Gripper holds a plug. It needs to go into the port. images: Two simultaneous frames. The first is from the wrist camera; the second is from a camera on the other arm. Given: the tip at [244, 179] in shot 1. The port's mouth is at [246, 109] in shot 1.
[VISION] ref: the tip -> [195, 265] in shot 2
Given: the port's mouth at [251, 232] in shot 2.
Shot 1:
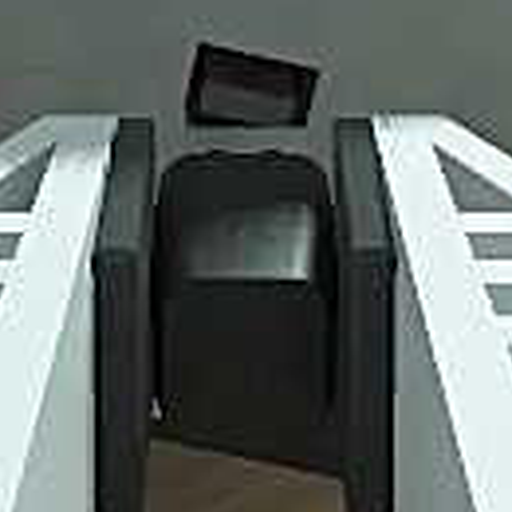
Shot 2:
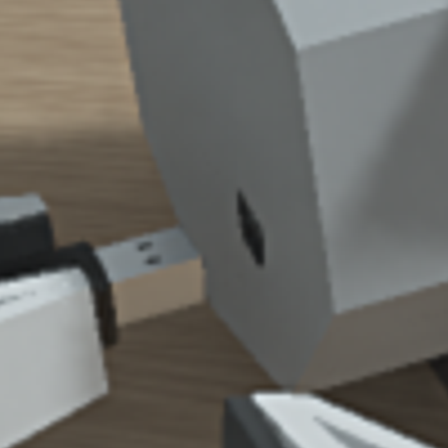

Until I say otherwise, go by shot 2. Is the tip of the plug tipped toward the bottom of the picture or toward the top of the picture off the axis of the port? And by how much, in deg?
0 deg
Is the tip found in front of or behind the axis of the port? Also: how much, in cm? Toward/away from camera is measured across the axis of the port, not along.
0.16 cm behind
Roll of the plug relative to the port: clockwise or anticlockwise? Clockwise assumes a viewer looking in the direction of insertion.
Anticlockwise
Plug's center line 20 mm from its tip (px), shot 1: [244, 292]
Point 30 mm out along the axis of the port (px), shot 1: [247, 264]
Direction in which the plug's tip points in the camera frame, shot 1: [0.00, -0.22, 0.98]
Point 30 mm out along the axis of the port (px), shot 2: [21, 298]
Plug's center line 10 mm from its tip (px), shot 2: [119, 287]
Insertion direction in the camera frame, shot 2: [0.96, -0.27, 0.06]
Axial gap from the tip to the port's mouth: 0.76 cm
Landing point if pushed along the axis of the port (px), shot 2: [252, 248]
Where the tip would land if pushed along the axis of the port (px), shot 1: [244, 144]
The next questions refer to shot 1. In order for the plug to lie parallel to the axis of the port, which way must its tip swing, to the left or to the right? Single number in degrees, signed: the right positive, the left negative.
0
